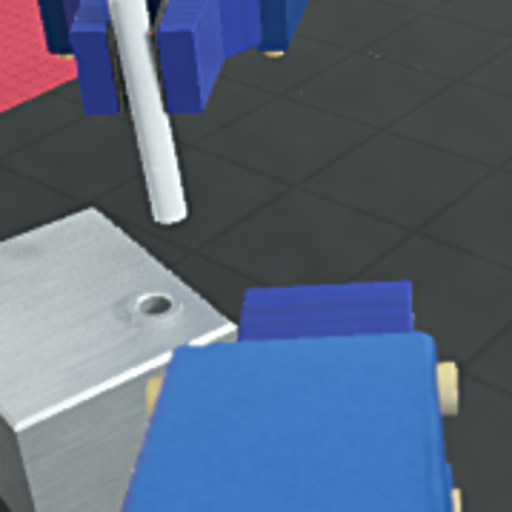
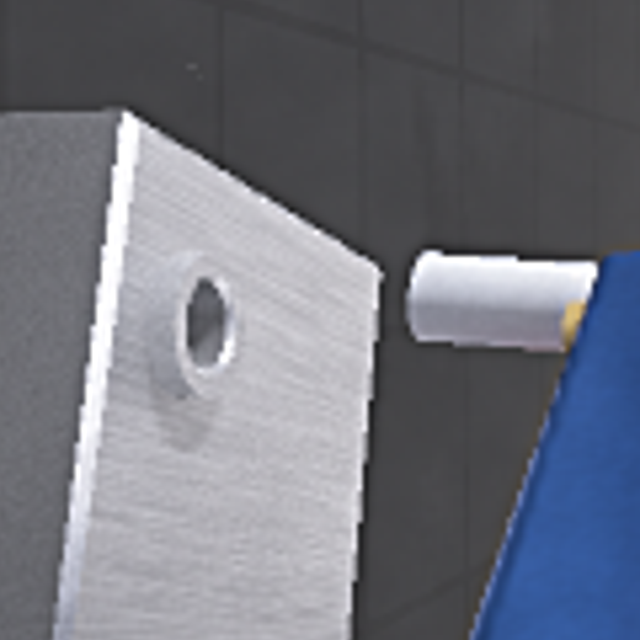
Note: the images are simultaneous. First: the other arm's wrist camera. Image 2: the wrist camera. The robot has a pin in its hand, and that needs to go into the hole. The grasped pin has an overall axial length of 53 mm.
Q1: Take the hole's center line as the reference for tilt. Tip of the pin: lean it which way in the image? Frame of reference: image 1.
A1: Left
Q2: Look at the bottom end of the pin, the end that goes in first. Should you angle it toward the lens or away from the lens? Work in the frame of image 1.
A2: away
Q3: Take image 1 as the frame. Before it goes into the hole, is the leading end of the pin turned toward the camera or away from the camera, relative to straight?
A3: toward
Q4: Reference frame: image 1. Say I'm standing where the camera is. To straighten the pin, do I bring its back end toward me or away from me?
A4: Toward
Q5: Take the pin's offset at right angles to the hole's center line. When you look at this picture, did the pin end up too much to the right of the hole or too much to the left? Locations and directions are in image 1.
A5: right
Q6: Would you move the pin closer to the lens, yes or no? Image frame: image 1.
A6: Yes
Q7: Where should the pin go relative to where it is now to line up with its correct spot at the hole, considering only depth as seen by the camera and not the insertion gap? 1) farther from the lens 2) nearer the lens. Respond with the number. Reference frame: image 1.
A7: 2
